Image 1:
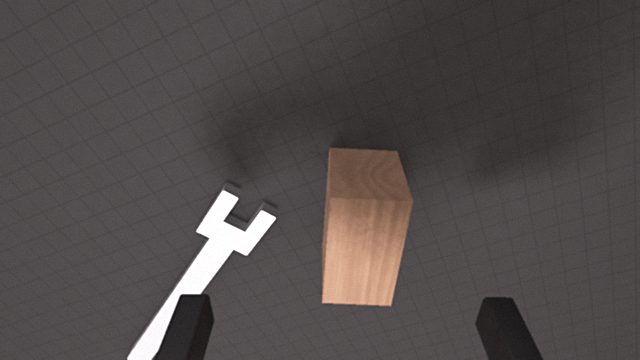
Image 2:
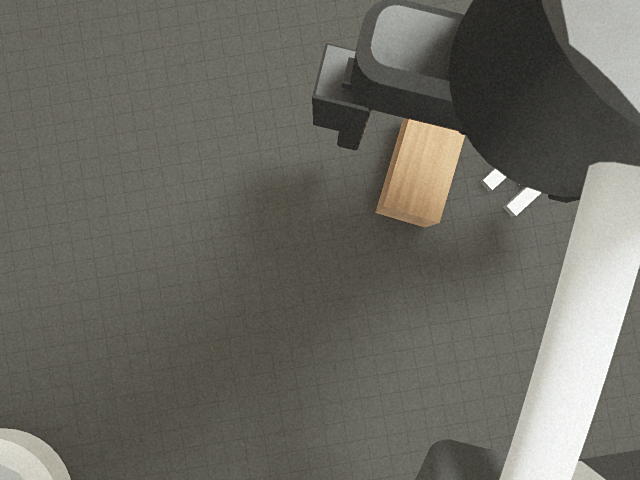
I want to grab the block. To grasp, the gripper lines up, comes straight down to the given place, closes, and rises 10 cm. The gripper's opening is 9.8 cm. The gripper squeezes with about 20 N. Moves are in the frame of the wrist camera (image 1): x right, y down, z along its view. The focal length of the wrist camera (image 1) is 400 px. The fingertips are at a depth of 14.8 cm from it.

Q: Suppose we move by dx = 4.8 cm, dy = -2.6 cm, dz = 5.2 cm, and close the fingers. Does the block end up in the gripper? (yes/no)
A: no
